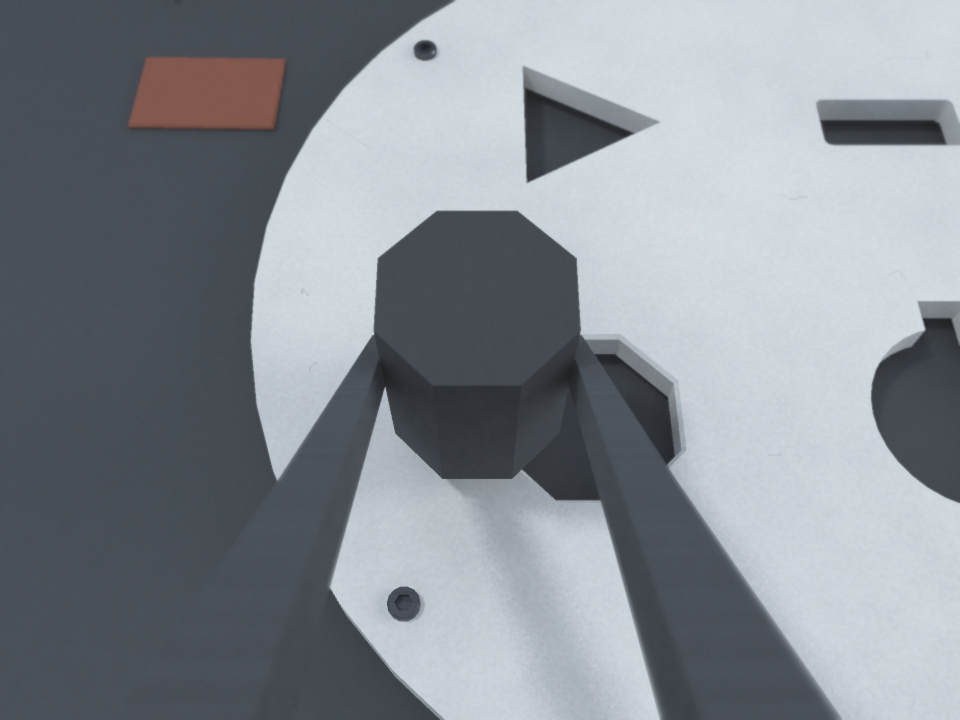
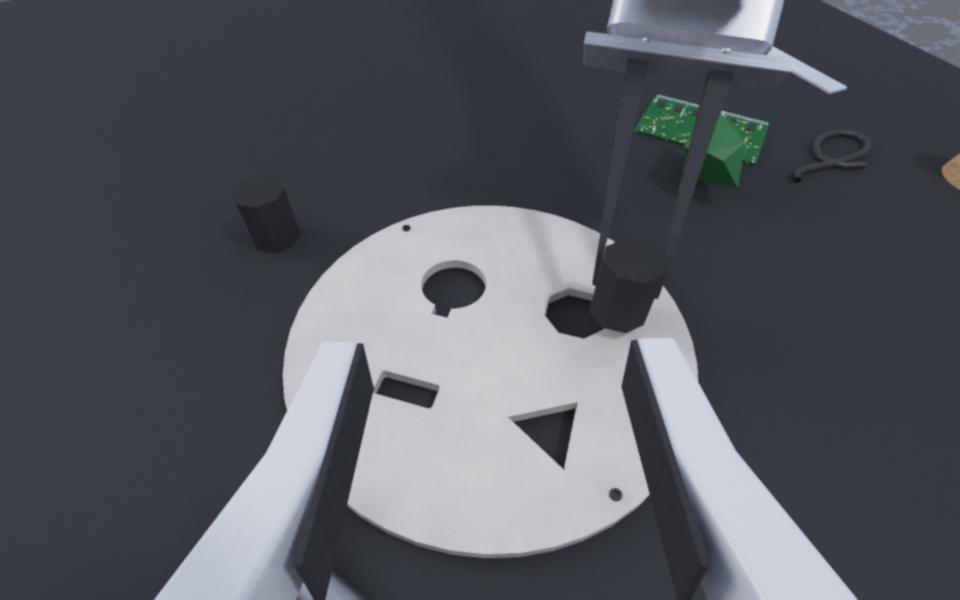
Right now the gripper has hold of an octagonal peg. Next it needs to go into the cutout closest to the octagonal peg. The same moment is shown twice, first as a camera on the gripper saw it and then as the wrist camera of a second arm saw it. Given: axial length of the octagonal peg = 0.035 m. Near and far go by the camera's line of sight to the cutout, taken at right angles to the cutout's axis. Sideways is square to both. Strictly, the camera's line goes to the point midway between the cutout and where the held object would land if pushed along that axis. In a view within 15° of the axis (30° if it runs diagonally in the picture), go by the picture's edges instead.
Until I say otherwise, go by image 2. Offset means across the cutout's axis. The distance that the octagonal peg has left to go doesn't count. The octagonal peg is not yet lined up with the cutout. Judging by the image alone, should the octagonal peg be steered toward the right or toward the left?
Toward the left
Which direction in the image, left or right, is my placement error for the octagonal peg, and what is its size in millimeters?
Right, 20 mm
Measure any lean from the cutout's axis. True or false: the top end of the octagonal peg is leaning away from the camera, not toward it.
True
